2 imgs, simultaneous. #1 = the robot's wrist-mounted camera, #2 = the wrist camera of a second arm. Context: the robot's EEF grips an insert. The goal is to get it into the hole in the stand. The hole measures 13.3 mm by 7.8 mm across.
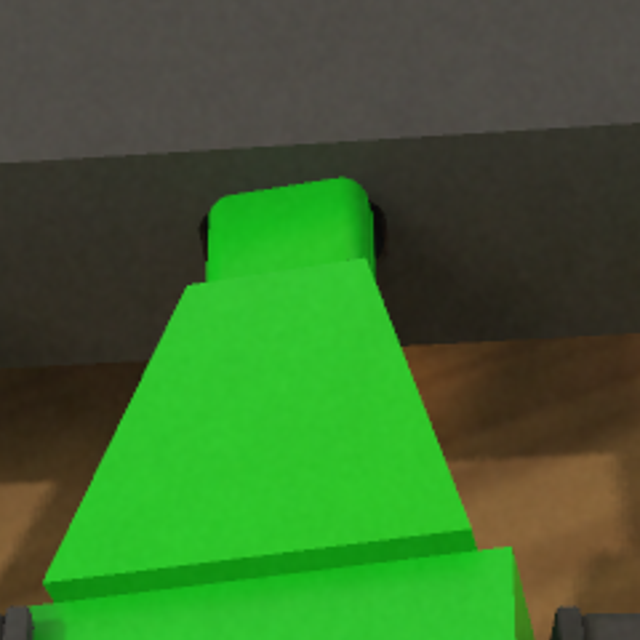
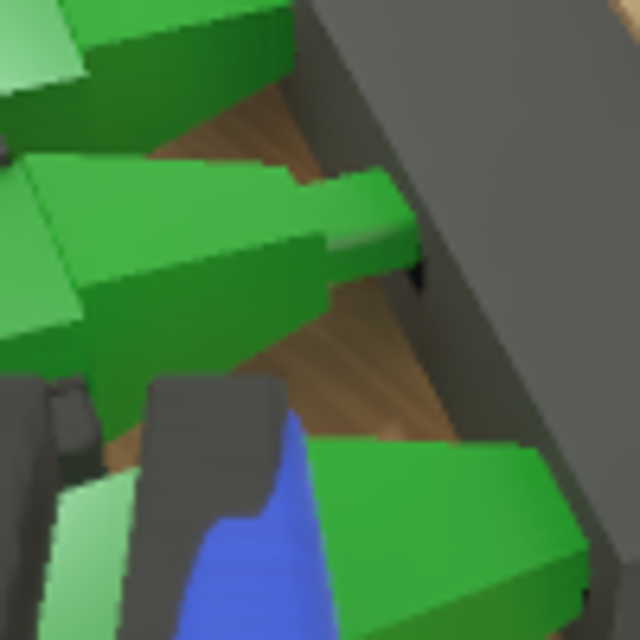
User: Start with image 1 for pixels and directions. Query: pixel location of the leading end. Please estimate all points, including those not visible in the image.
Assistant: [291, 214]

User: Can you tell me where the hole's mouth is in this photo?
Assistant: [294, 240]

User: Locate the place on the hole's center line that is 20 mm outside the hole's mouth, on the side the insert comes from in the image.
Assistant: [294, 456]

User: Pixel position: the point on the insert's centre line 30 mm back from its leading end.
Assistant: [291, 560]

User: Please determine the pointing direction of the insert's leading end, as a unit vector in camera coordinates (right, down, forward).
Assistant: [0.00, -0.76, 0.65]

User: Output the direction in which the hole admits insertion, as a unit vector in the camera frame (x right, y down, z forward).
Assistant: [0.00, -0.76, 0.65]

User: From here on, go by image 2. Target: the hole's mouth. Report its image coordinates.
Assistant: [400, 235]

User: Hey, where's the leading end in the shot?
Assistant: [400, 215]

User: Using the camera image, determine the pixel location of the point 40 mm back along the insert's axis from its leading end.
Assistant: [21, 306]

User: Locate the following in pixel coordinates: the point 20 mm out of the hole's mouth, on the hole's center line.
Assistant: [216, 279]

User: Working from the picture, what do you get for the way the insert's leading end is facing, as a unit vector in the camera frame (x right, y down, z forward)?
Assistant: [0.94, -0.25, 0.23]

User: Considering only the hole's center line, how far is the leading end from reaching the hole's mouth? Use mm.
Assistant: 0 mm

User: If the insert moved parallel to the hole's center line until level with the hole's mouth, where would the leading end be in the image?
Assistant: [401, 215]

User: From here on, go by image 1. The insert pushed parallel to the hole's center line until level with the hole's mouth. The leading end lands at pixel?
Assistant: [291, 212]

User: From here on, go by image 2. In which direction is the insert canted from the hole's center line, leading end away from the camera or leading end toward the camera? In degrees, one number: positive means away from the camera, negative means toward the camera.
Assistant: 0.0

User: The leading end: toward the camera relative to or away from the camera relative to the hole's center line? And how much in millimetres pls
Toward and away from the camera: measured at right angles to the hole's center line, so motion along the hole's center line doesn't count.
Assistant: toward, 2 mm

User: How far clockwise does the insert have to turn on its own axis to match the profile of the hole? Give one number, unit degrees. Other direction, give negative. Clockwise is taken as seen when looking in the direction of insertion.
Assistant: 7.9

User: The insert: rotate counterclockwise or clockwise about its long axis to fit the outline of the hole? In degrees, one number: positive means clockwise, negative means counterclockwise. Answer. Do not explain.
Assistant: 7.9
